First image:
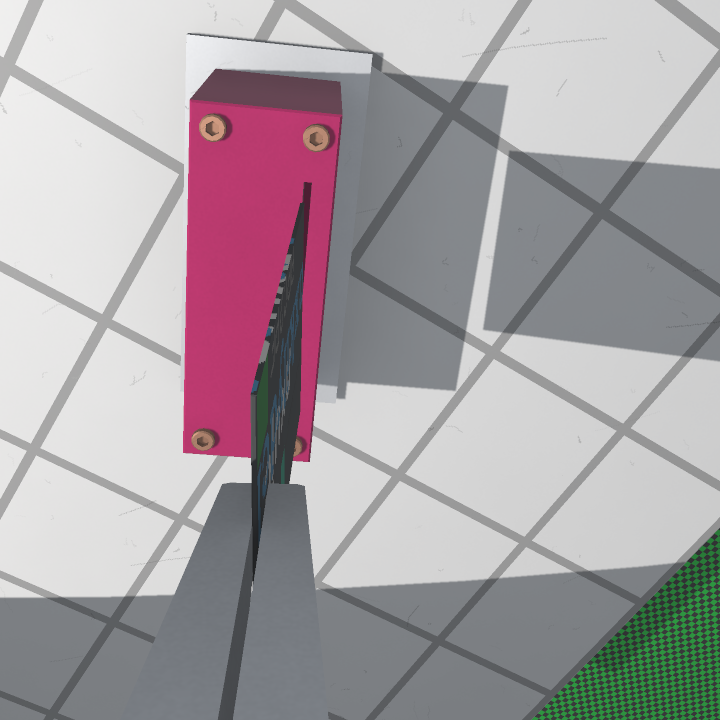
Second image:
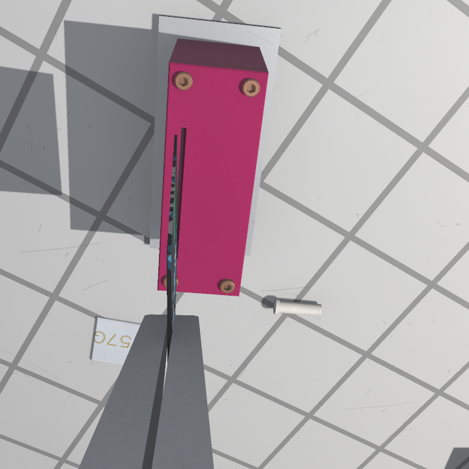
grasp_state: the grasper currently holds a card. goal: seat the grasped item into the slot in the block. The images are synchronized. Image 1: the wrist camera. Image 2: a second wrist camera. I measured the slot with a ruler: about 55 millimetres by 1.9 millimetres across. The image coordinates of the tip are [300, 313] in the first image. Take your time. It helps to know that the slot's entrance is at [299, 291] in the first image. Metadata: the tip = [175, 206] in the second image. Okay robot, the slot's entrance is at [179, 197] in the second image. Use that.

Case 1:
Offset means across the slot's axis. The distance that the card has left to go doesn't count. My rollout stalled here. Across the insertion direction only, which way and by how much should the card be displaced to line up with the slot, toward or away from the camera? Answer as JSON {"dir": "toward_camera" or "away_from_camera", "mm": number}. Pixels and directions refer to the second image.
{"dir": "away_from_camera", "mm": 1.0}
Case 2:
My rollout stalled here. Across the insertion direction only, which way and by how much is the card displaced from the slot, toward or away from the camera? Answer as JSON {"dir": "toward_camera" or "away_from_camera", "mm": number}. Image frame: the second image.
{"dir": "toward_camera", "mm": 1.0}
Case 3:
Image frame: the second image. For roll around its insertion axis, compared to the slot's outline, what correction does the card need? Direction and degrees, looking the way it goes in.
Clockwise 3.3°
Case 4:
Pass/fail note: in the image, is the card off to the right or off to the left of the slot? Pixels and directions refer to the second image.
Off to the left
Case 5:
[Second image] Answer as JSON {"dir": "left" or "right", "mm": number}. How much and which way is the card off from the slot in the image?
{"dir": "left", "mm": 0.8}
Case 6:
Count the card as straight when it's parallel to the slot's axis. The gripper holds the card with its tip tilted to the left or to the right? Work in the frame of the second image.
The tip is tilted to the left.
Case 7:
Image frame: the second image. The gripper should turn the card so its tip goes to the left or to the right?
So the tip goes to the right.
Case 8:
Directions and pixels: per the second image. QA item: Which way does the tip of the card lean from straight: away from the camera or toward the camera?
The tip leans 1.9° away from the camera.
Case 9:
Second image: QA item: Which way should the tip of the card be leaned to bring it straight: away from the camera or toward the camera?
The tip should be leaned 1.9° toward the camera.
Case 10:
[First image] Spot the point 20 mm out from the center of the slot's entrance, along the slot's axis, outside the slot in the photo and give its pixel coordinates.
[296, 324]
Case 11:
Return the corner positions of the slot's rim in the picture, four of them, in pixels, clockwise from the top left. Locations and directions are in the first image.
[303, 183], [311, 184], [295, 388], [287, 387]
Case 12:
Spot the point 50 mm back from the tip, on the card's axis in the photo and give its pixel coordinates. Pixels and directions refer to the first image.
[279, 424]
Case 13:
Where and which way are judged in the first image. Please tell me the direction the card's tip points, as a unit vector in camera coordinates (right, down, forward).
[0.02, -0.46, 0.89]
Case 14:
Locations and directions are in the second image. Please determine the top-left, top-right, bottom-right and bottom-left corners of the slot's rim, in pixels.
[181, 128], [186, 129], [177, 258], [172, 257]
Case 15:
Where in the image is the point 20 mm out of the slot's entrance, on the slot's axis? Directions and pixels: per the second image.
[175, 220]
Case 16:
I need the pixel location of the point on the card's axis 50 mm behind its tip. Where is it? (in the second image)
[172, 277]
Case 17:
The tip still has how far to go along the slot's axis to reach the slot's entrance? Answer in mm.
10.9 mm
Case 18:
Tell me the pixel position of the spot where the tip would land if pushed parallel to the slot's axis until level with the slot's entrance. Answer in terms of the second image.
[177, 194]
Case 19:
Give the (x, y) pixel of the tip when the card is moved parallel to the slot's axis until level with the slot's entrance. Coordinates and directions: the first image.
[301, 295]
